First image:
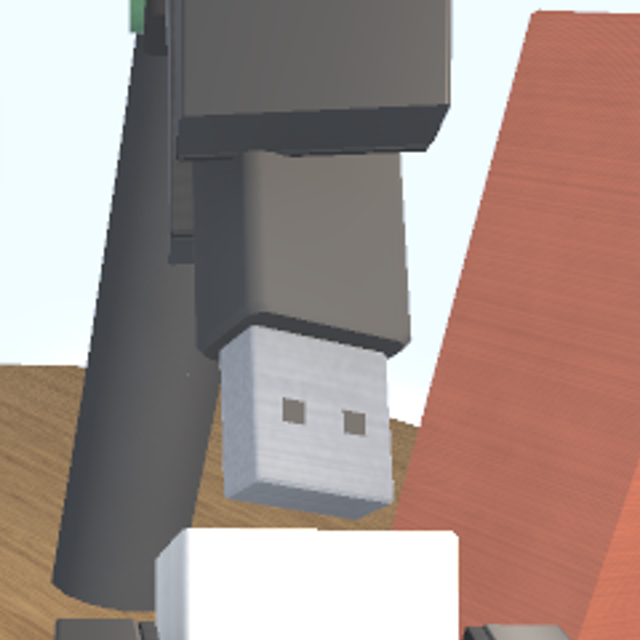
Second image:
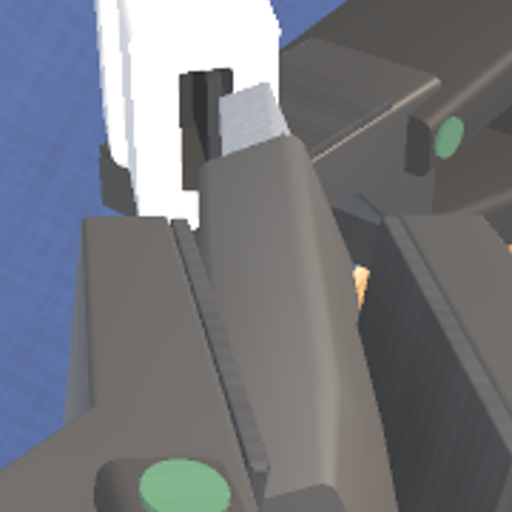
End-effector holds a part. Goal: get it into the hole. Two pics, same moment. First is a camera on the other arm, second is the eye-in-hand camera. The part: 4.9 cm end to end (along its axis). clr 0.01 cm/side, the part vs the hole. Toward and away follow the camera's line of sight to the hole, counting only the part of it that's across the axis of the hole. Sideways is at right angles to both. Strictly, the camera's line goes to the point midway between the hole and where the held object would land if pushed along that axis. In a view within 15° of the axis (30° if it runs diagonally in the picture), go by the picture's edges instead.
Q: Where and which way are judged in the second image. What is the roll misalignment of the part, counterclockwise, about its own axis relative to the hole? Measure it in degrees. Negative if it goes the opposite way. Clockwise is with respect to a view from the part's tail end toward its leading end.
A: +20
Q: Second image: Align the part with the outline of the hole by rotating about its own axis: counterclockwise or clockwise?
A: clockwise
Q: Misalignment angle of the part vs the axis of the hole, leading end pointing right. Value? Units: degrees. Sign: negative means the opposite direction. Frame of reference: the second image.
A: +6
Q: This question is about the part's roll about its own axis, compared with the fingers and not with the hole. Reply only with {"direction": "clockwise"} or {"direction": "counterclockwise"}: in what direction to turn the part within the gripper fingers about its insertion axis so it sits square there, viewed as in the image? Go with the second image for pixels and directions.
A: {"direction": "clockwise"}
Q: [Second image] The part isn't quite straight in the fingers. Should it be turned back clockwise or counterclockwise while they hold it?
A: It should be turned back clockwise, 28 degrees.
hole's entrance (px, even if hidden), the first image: (298, 547)
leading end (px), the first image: (309, 501)
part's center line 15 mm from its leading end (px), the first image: (301, 313)
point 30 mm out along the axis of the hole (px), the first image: (293, 173)
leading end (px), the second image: (266, 144)
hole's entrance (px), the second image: (206, 131)
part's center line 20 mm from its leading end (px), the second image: (281, 273)
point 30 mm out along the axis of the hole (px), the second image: (266, 332)
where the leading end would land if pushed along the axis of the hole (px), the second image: (261, 130)
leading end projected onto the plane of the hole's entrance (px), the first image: (309, 534)
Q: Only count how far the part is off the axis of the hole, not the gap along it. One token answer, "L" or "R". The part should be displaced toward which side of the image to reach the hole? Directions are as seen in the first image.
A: L
